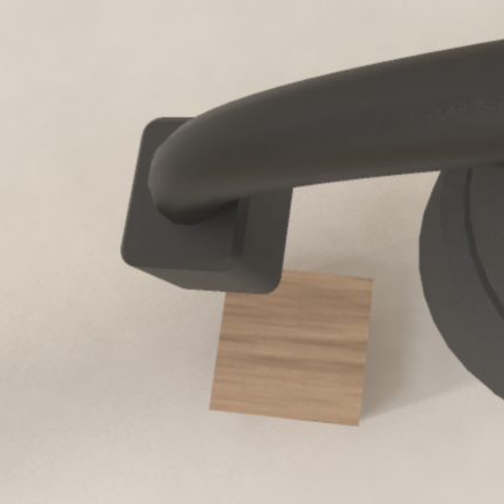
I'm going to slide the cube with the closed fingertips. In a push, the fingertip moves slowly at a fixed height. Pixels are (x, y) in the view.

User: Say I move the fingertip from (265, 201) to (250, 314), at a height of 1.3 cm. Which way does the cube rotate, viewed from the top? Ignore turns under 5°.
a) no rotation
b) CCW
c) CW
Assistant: b

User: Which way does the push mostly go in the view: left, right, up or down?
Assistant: down
